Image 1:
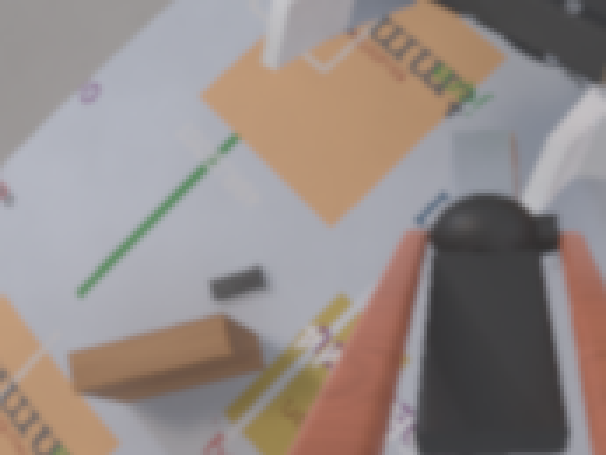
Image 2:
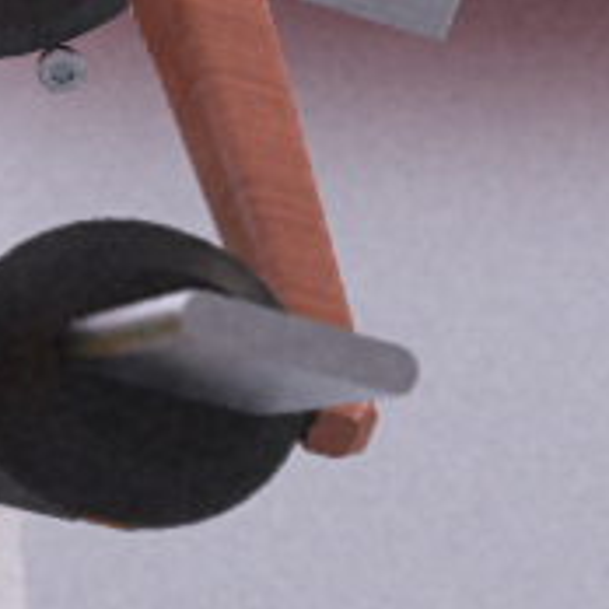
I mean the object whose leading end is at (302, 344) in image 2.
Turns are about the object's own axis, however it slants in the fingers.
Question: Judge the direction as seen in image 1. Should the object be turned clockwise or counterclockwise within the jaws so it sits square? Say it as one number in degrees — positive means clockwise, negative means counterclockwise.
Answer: 1

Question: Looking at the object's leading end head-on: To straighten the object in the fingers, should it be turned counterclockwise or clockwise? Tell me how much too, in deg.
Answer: Counterclockwise, 1°

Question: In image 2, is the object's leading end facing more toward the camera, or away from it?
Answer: Toward
